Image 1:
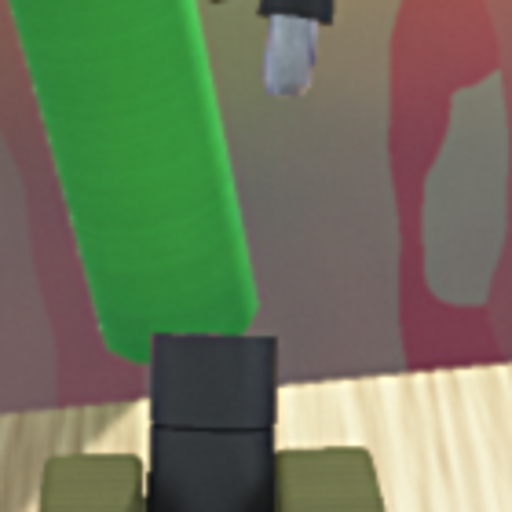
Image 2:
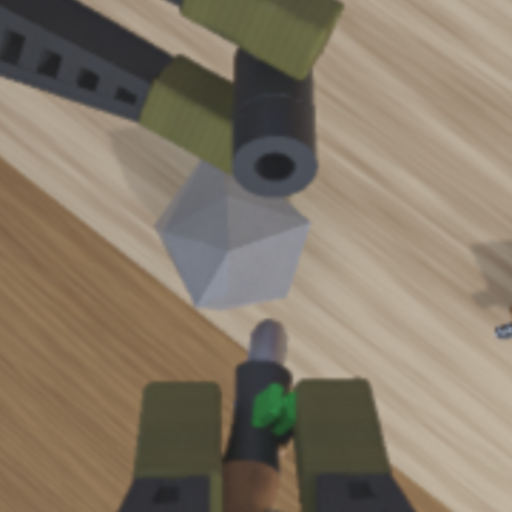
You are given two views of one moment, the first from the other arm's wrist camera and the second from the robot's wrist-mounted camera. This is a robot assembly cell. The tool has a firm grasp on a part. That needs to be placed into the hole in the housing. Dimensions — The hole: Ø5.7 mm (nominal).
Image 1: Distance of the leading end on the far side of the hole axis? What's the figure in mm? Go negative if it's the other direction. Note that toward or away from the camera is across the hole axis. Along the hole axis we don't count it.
2
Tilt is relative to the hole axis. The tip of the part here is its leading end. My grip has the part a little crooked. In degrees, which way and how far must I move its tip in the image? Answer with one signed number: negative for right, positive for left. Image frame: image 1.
-7.2°
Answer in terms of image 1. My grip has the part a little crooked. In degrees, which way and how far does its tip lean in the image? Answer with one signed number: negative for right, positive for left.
7.2°
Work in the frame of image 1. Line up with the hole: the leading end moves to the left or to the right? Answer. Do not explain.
Left
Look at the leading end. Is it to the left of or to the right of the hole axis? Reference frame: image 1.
Right
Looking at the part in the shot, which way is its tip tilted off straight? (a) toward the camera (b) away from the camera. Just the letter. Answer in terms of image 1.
b
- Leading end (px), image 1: (283, 96)
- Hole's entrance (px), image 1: (215, 334)
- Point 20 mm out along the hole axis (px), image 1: (220, 127)
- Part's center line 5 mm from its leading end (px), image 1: (290, 45)
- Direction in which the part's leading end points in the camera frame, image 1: [-0.15, 0.99, 0.05]
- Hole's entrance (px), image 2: (274, 167)
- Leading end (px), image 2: (271, 326)
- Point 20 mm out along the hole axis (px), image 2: (276, 276)
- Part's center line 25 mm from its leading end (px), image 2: (245, 501)
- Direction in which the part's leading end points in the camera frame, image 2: [0.13, -0.77, 0.63]
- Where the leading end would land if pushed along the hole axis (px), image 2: (269, 198)
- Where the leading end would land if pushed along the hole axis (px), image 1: (277, 335)
